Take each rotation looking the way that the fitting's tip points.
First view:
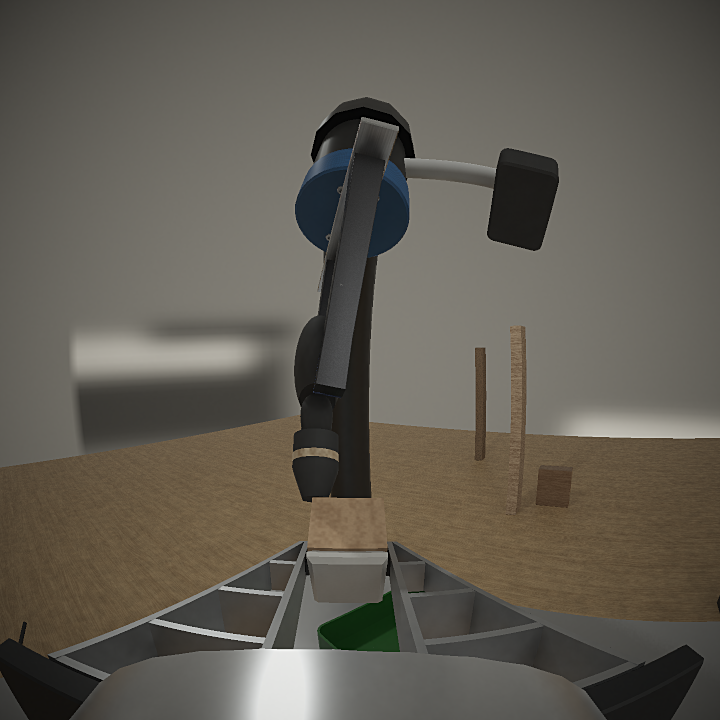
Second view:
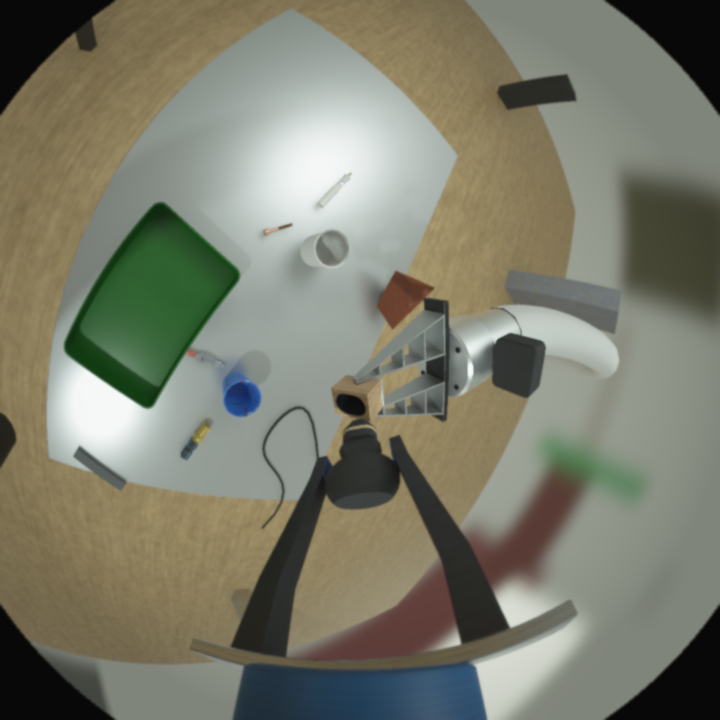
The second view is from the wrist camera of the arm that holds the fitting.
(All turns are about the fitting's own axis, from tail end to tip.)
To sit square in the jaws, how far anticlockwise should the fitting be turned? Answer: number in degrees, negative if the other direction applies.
8

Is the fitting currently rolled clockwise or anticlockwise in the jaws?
Clockwise
